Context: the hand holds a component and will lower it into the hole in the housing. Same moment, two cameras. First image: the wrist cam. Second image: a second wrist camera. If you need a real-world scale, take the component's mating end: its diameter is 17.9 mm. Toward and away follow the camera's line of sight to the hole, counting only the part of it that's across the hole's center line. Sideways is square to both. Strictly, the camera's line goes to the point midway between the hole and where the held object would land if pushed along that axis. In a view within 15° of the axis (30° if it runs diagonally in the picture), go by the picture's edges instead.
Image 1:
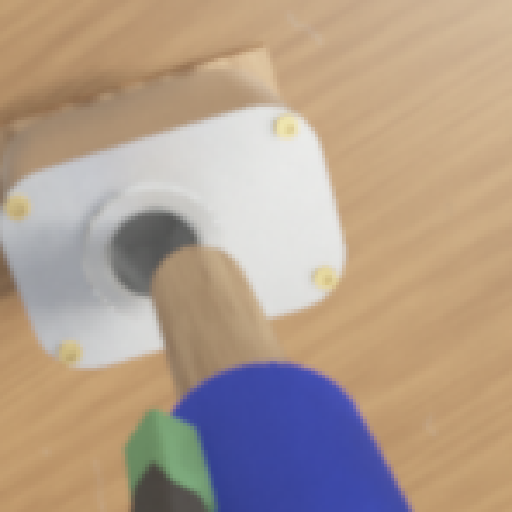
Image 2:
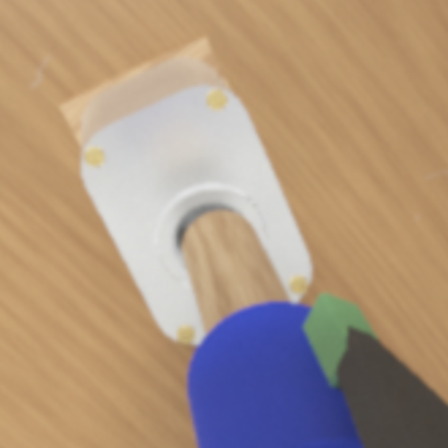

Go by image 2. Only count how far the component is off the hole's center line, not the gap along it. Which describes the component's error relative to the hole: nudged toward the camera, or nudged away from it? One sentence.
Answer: It's nudged toward the camera.
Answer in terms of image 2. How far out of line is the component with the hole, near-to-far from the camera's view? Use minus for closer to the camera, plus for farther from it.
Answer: -5.9 mm
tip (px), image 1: (199, 291)
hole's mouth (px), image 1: (155, 256)
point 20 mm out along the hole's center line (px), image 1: (166, 292)
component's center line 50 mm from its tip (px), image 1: (245, 416)
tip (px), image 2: (220, 247)
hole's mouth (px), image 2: (212, 240)
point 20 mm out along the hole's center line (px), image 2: (224, 270)
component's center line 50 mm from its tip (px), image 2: (258, 344)
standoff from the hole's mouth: 20.2 mm
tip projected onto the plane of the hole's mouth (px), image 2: (209, 218)
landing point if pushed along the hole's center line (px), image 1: (185, 255)
